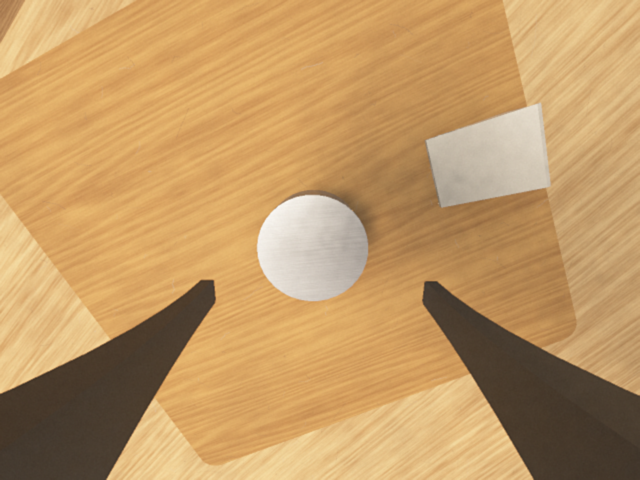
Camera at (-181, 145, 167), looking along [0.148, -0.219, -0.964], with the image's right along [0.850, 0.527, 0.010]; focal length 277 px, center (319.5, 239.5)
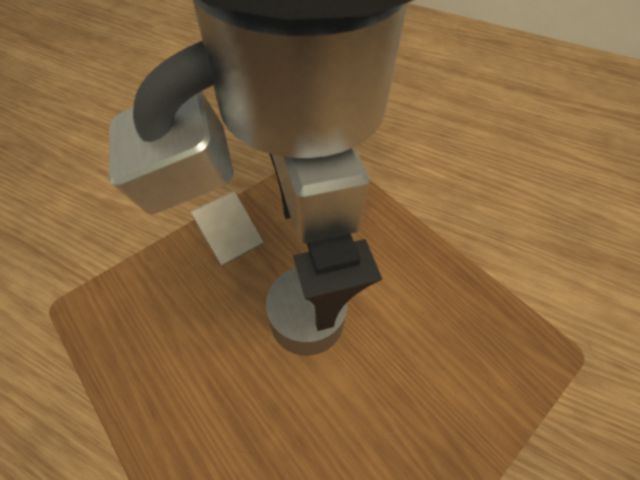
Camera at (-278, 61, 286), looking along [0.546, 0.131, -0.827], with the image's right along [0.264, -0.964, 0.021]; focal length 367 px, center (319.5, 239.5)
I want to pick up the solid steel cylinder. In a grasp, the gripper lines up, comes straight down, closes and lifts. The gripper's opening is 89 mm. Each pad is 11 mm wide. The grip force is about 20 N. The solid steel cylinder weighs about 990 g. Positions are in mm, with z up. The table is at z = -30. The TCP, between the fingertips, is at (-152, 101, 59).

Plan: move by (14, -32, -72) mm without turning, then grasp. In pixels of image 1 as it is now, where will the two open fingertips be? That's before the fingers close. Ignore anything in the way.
(249, 290) and (374, 290)

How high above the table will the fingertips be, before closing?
17 mm

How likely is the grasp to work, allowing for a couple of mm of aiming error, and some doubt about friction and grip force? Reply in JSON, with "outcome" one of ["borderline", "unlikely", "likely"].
{"outcome": "unlikely"}

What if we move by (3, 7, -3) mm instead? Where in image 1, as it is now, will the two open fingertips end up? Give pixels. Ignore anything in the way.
(230, 278) and (435, 279)

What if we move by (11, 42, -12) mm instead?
(290, 215) and (491, 217)

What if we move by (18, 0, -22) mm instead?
(262, 287) and (435, 288)

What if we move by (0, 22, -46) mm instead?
(261, 223) and (417, 225)

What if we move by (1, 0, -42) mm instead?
(243, 259) and (398, 260)

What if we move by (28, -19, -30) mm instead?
(264, 316) and (422, 316)

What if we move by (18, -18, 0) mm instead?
(233, 340) and (430, 341)
